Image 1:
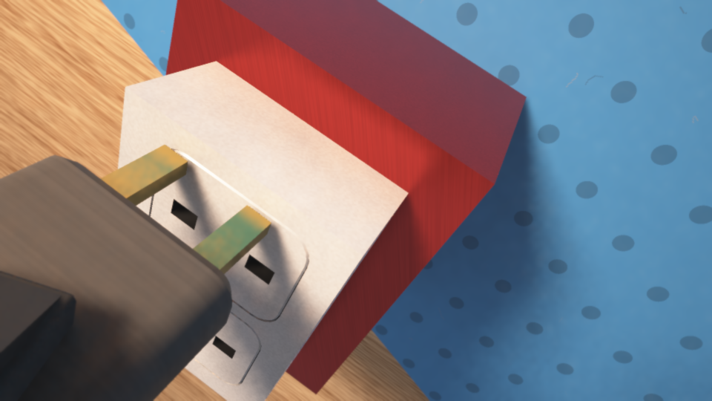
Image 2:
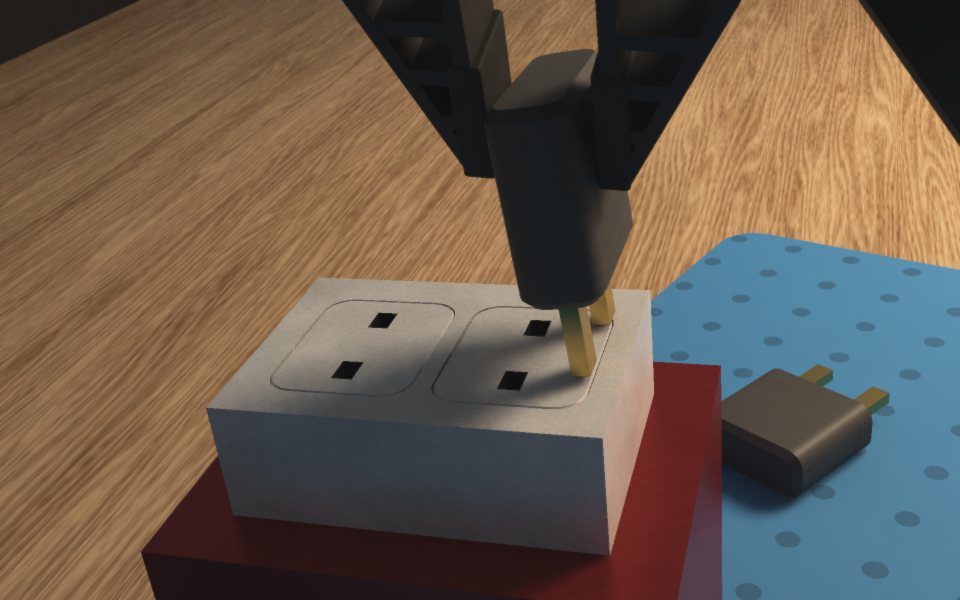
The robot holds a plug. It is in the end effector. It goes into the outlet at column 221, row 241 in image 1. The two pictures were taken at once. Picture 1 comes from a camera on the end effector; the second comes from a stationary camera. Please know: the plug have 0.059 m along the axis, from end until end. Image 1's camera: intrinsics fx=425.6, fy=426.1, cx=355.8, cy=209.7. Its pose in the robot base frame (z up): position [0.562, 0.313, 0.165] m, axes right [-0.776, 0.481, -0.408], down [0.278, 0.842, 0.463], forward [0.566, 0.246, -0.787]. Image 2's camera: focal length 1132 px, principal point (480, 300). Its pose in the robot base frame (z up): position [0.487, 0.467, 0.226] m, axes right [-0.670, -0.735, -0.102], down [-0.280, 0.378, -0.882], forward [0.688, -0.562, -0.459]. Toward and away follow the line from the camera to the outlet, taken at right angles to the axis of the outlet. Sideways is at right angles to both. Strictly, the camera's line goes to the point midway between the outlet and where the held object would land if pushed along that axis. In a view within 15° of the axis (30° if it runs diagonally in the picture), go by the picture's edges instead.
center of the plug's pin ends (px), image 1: (217, 188)
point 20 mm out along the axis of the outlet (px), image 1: (153, 295)
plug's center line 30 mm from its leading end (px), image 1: (87, 280)
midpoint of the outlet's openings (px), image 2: (525, 353)
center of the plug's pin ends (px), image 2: (595, 344)
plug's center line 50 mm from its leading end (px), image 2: (553, 120)
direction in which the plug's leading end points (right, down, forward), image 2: [0.20, 0.89, 0.41]
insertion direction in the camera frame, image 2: [0.10, 0.88, 0.46]
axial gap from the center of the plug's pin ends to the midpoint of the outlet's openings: 0.5 mm
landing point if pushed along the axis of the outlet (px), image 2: (595, 346)
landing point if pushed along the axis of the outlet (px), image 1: (219, 187)
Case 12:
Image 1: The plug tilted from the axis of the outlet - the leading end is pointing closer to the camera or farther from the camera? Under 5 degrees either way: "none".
closer
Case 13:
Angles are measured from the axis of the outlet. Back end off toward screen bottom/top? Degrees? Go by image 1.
Toward screen bottom, 2°
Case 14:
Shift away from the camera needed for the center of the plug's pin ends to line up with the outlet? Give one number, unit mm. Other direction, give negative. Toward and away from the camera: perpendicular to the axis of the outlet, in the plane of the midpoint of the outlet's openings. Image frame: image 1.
+11.1
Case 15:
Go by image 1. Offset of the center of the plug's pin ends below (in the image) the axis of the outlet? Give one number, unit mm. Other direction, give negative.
-9.9
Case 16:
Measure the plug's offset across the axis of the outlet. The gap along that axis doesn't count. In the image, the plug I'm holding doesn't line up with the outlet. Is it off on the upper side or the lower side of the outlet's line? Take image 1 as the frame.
upper
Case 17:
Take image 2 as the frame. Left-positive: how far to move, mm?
14.9 mm
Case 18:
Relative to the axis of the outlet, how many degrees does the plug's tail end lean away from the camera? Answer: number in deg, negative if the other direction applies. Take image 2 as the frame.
+2
